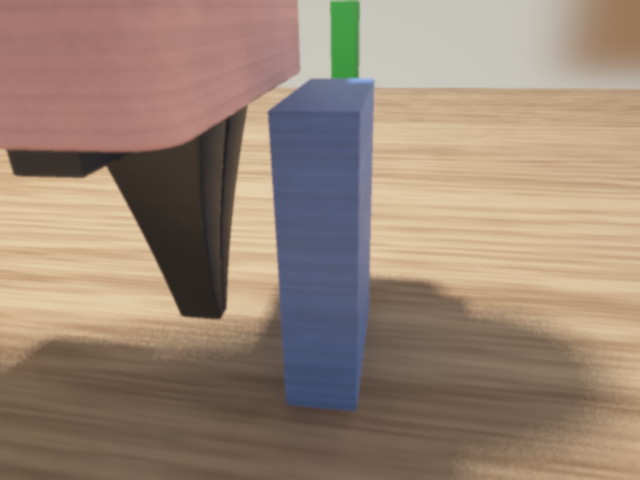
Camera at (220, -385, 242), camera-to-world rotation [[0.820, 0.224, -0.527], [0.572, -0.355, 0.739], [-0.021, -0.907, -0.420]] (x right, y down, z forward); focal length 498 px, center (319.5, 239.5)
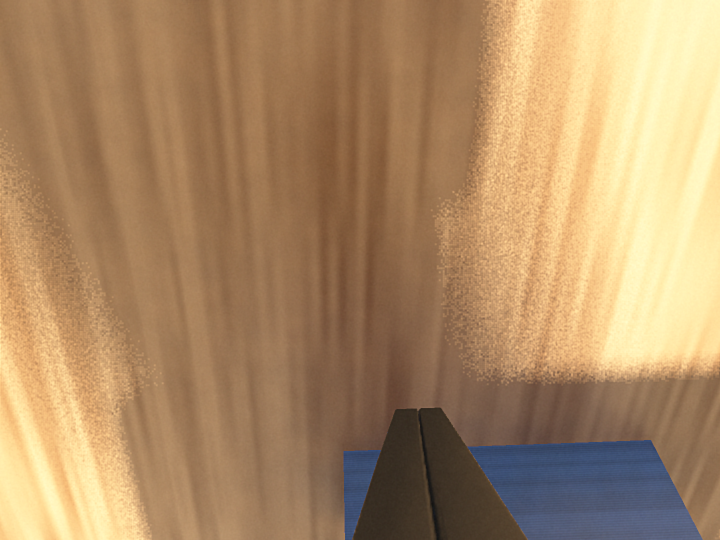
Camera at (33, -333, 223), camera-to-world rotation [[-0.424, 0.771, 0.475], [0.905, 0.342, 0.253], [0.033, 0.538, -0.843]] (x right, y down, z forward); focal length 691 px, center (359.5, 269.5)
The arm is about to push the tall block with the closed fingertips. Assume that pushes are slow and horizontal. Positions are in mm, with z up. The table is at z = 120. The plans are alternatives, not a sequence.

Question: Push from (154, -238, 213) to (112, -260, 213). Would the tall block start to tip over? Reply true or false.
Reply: true

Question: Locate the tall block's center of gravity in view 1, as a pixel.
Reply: (332, 235)

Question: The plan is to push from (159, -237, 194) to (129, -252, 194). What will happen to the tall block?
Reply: It starts to tip over.
